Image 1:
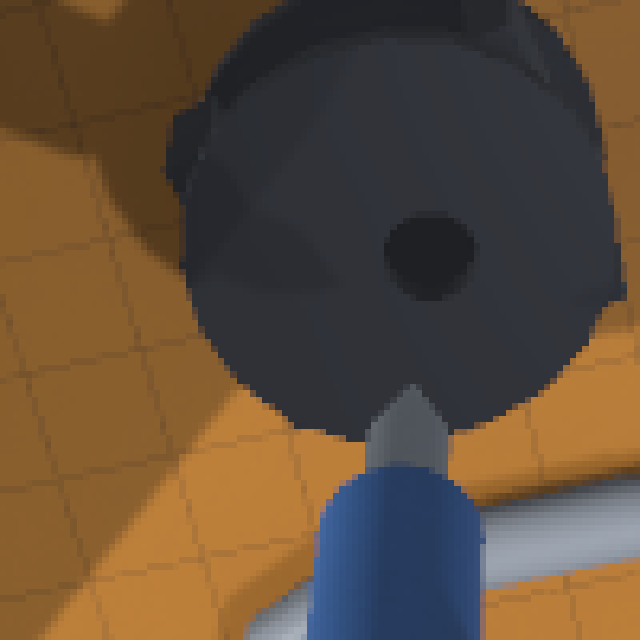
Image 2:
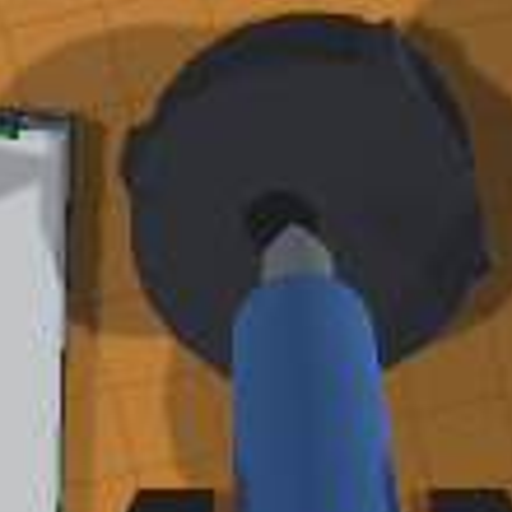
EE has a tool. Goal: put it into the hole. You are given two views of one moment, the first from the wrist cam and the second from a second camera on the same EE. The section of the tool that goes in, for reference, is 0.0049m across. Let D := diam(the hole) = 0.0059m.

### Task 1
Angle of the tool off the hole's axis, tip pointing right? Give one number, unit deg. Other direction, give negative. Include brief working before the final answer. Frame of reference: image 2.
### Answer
Tip at [294, 228]
30 mm back along its center line: [308, 406]
If it were straight, that would be at [288, 406]
The difference has a component of 19.2 px right
At about 16.4 px/mm, that's 19.2 / 16.4 = 1.2 mm
Its back end leans asin(1.2 / 30) = 2° that way, so its tip points left
So: -2

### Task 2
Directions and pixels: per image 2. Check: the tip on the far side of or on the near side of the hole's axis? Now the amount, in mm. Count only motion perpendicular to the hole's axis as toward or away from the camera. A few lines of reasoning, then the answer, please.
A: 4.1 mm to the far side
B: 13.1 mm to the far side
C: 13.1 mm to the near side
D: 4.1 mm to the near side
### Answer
Image 2: tip at [294, 228], hole at [280, 226]
Image 1: tip at [412, 390], hole at [430, 257]
Let g be the gap along the axis, d the offset away from image 2's camera, and s the offset to the right in image 2
s ≈ 1.0 mm
In image 2 it looks 0.1 mm out along the axis: 0.36 g + 0.93 d - 0.01 s = 0.1
In image 1 it looks 7.9 mm out along the axis: 0.38 g - 0.92 d - 0.07 s = 7.9
Solving: g = 11.0 mm, d = -4.1 mm
So: D
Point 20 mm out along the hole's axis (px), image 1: [434, 391]
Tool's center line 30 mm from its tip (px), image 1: [394, 629]
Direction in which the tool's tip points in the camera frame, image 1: [0.04, -0.52, 0.85]
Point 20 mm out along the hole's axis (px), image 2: [275, 329]
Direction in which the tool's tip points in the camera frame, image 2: [-0.04, -0.42, 0.91]
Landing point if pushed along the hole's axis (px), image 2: [295, 177]
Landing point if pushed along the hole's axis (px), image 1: [410, 317]

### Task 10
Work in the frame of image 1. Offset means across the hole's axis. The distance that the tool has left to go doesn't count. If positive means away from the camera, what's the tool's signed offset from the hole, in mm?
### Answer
+4.0 mm

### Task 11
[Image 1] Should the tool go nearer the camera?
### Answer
Yes
